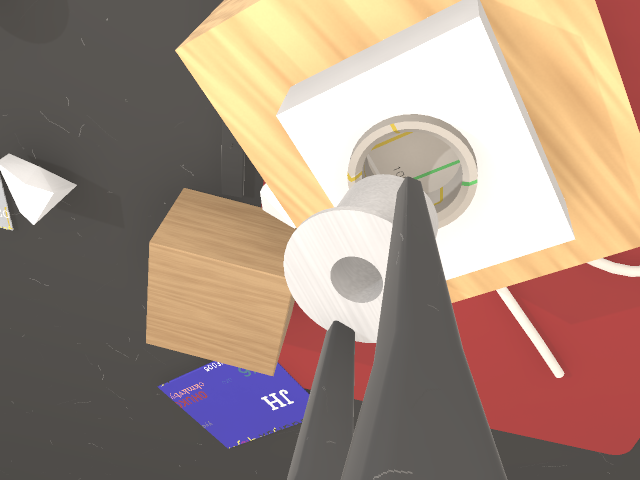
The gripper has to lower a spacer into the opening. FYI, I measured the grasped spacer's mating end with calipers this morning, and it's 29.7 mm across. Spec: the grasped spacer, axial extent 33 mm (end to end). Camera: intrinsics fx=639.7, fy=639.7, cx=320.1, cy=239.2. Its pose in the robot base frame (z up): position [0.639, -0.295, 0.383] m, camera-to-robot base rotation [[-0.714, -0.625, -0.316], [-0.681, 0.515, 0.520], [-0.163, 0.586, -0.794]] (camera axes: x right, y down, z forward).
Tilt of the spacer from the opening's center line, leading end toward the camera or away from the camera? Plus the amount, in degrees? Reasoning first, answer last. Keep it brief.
Leading end at (388, 220)
30 mm back along its center line: (359, 274)
If it were straight, that would be at (379, 285)
The difference has a component of 7.2 px toward the camera
At about 2.96 px/mm, that's 7.2 / 2.96 = 2.4 mm
Its tail end leans asin(2.4 / 30) = 5° that way, so its leading end points away from the camera
=> Away, 5°
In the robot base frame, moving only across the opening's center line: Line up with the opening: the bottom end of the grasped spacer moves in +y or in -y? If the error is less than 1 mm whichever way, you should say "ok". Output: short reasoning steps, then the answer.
Move right ≈ 5.4 mm, along [-0.74, -0.67, 0.00]
Move away from the camera ≈ -5.7 mm, along [-0.67, 0.74, 0.00]
y: 5.4 × -0.67 + -5.7 × 0.74 = -7.8 mm
=> -y
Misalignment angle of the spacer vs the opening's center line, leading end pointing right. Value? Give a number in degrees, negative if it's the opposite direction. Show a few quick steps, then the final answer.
Leading end at (388, 220)
30 mm back along its center line: (359, 274)
If it were straight, that would be at (379, 285)
The difference has a component of 20.7 px left
At about 3.87 px/mm, that's 20.7 / 3.87 = 5.3 mm
Its tail end leans asin(5.3 / 30) = 10° that way, so its leading end points right
=> +10
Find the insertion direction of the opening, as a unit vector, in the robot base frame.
[0.00, 0.00, -1.00]
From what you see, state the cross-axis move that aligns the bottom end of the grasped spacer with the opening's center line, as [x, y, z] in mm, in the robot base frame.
[-0.2, -7.9, 0.0]
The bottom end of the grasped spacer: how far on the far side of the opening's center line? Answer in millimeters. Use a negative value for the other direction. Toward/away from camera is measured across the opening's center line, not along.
+5.7
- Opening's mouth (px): (411, 180)
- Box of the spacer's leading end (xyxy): [341, 174, 438, 262]
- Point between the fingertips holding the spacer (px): (375, 241)
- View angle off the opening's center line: 31°
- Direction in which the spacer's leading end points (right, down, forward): [0.33, -0.49, 0.81]
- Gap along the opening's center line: 14.6 mm
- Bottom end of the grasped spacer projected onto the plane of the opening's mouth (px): (392, 194)
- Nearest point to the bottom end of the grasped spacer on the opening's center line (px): (408, 206)
